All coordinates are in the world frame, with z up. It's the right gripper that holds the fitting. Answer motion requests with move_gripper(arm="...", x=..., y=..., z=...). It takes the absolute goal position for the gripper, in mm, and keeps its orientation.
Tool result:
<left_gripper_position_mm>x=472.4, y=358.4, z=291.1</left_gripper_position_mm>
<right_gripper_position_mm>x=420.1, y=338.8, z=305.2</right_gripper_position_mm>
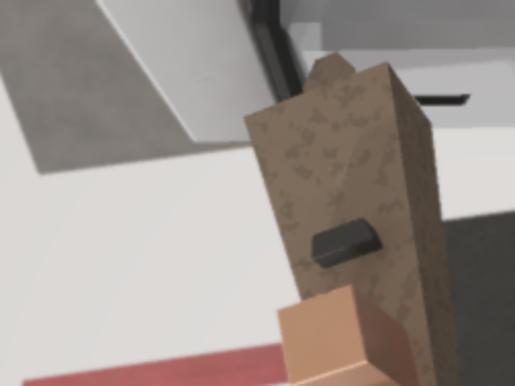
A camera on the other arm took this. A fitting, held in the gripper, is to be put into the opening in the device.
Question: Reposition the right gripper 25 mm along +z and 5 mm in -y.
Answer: move_gripper(arm="right", x=420.1, y=333.8, z=330.2)
